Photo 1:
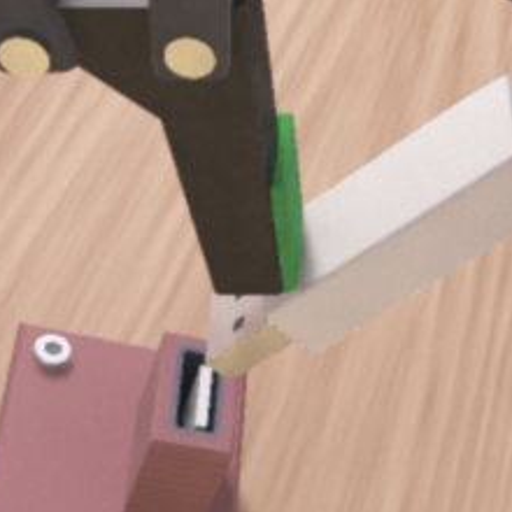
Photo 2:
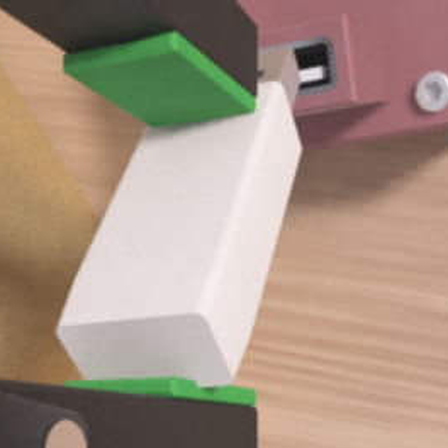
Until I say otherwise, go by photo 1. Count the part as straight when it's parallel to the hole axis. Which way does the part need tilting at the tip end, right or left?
Right

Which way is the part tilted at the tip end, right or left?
Left

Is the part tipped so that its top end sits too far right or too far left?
right

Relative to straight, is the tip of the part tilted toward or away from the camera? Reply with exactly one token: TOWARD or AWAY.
TOWARD
